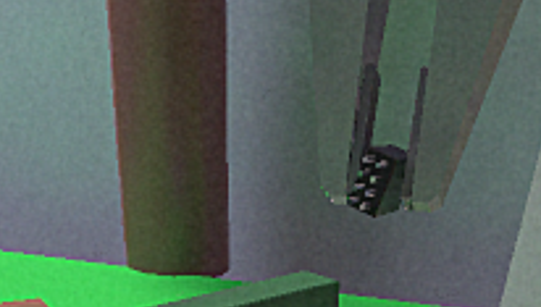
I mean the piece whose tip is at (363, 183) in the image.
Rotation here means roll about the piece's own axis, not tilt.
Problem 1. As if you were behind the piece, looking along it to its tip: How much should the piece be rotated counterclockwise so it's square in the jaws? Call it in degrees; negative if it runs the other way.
-19

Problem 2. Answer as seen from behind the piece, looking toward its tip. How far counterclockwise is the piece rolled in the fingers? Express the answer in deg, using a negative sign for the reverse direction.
19

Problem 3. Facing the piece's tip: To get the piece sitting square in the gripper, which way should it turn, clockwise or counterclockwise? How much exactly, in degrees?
Counterclockwise, 19 degrees
